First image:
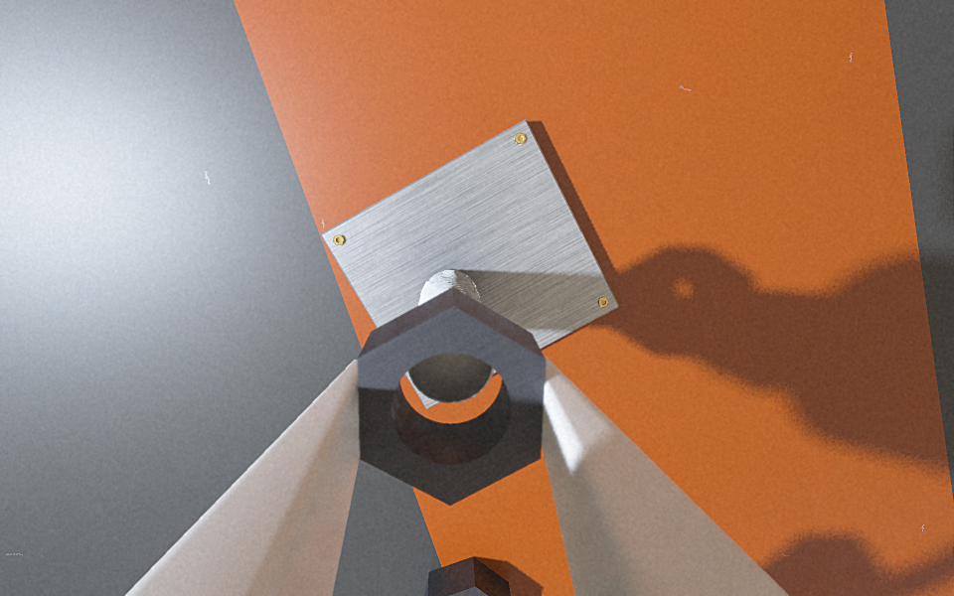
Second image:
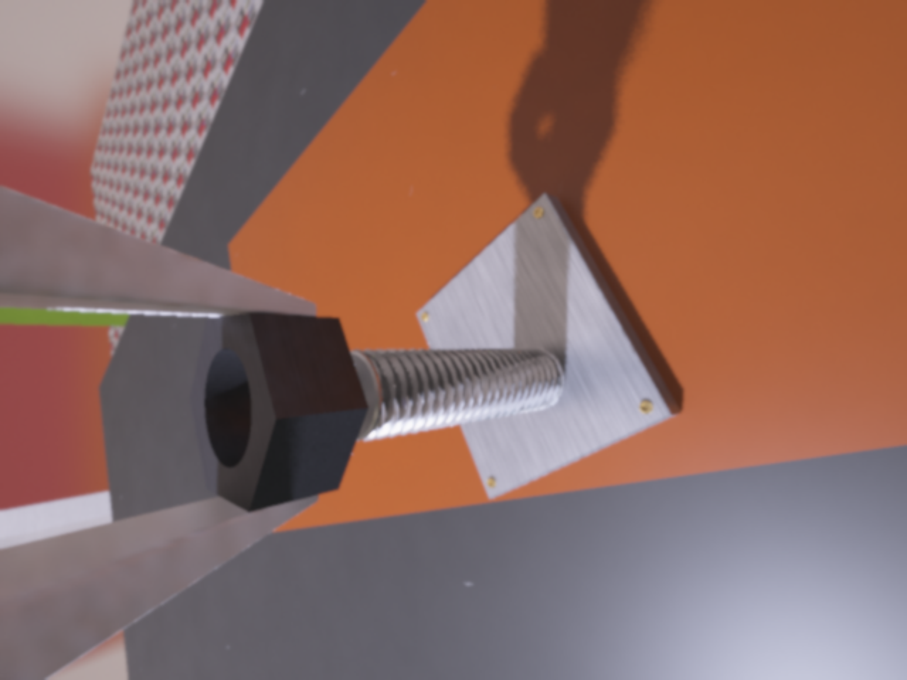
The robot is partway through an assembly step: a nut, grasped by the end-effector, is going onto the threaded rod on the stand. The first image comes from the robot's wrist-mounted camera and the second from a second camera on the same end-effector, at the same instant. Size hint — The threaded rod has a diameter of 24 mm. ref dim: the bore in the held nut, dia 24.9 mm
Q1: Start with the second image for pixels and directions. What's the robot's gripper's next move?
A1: It's lined up and straight, so slide it straight on.
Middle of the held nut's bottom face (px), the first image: (451, 376)
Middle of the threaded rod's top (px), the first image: (451, 362)
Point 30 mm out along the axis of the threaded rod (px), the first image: (451, 408)
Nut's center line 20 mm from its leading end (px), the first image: (451, 409)
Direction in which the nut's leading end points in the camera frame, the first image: [-0.05, -0.21, 0.98]
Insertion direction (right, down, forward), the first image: [-0.05, -0.20, 0.98]
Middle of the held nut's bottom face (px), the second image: (314, 399)
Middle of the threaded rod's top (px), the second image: (349, 396)
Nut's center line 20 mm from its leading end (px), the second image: (228, 407)
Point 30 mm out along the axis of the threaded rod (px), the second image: (228, 407)
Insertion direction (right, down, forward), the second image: [0.70, 0.00, 0.72]
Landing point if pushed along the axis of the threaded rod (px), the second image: (349, 395)
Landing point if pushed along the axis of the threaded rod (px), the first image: (451, 362)
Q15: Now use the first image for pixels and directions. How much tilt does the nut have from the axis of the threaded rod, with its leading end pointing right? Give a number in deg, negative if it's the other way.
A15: 0
